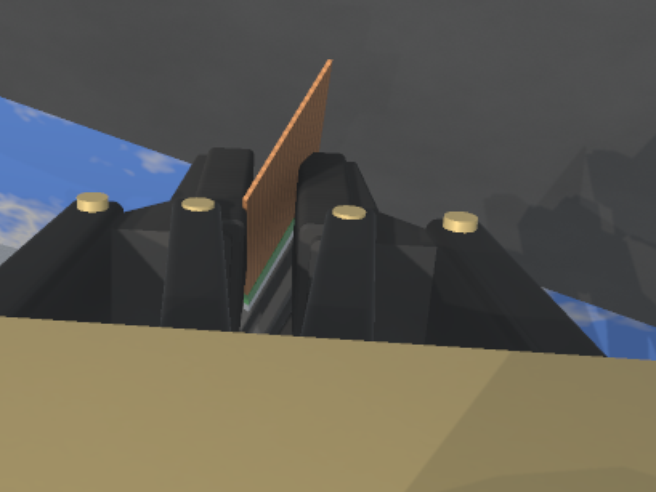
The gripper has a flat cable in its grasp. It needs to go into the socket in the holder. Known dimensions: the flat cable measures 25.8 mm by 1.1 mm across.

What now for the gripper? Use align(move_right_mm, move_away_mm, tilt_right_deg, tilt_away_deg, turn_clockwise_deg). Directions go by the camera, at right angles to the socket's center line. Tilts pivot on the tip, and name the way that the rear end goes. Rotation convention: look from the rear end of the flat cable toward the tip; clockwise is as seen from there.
align(-0.3, 0.2, 0, 0, 0)

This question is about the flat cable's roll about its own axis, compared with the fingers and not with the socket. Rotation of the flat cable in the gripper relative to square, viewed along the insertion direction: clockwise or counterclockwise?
Clockwise

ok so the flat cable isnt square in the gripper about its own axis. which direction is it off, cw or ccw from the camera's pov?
cw
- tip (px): (278, 255)
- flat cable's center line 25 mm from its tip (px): (282, 206)
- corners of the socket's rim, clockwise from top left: (300, 230), (308, 234), (247, 338), (239, 334)
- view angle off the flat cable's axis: 20°
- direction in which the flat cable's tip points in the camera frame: [0.08, 0.33, 0.94]
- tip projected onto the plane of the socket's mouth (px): (276, 284)
